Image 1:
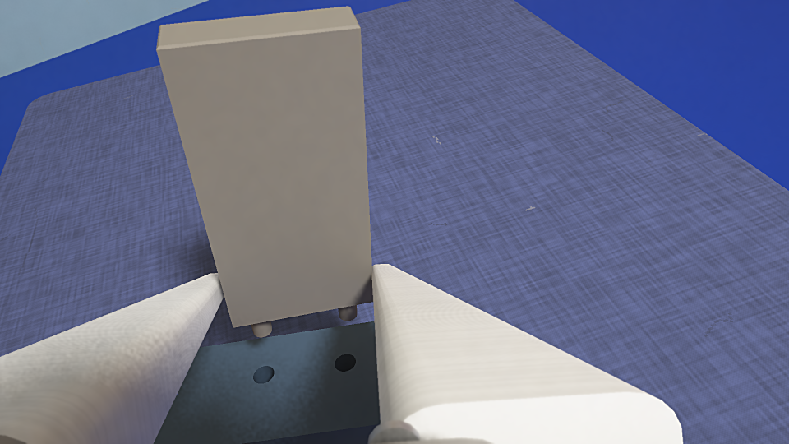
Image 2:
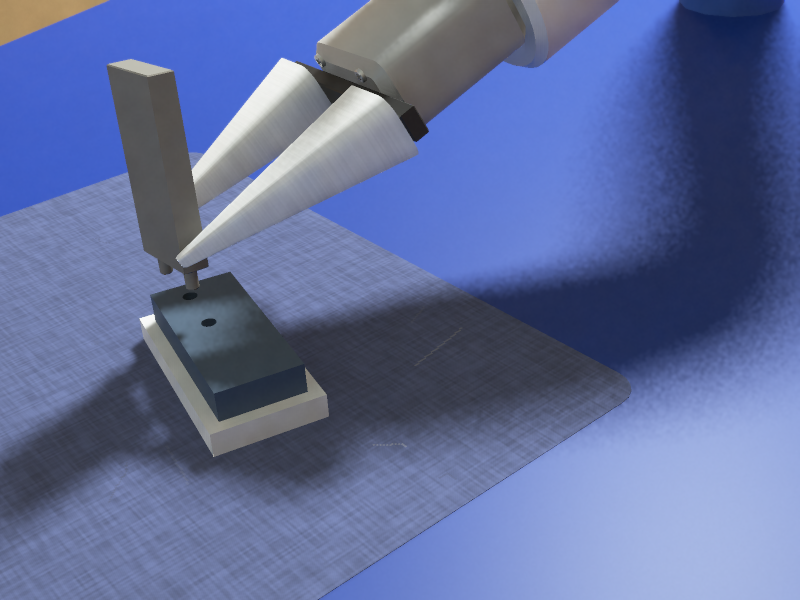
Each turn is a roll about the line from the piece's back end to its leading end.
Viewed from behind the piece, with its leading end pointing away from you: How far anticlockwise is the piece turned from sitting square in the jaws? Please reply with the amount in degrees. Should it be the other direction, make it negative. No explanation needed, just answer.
10
